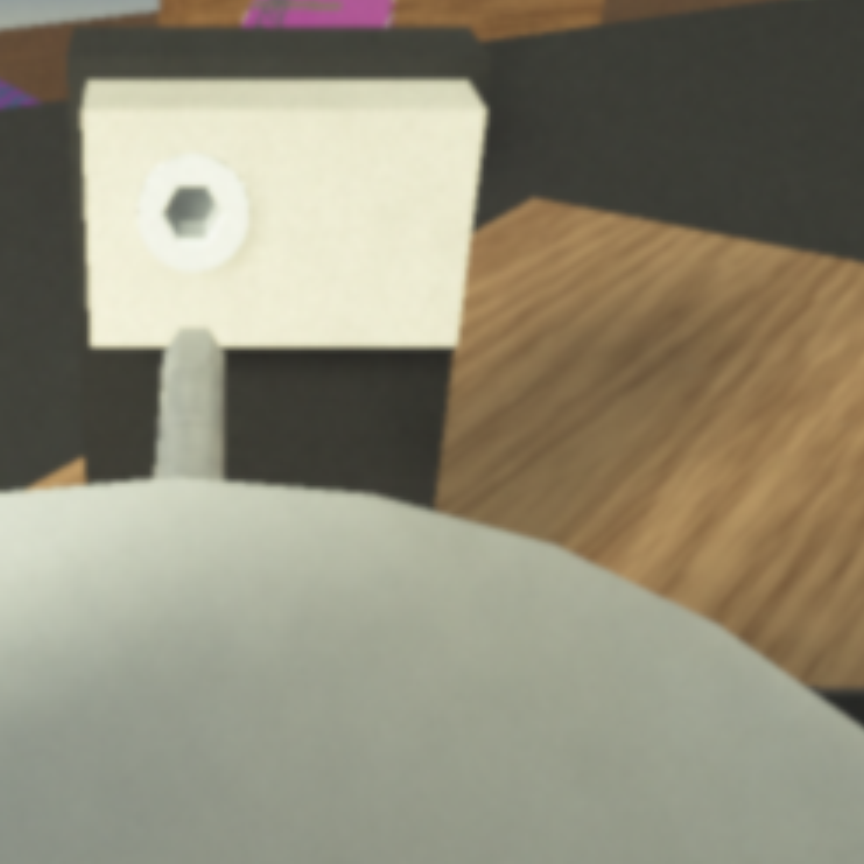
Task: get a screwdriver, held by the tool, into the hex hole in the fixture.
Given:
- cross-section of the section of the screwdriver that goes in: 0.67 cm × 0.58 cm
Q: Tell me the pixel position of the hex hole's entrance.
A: (193, 214)

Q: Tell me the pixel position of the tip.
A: (194, 350)

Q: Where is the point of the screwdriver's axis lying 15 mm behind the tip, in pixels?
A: (192, 411)

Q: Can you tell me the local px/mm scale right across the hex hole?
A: 7.6

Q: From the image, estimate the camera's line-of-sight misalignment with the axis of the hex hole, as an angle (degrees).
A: 17

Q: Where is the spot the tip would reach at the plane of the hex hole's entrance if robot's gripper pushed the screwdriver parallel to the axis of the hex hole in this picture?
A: (191, 240)

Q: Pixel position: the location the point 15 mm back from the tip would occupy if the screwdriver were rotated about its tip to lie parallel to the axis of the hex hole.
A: (195, 406)

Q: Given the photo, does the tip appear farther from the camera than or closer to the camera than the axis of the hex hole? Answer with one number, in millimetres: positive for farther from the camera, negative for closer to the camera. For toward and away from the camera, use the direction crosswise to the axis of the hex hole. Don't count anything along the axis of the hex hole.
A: 3.3

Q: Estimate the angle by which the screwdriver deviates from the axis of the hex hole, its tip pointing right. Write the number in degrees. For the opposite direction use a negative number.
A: 1

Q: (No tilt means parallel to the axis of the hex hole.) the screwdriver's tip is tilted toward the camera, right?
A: yes

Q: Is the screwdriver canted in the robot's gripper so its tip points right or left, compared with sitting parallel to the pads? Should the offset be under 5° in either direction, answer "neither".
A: neither
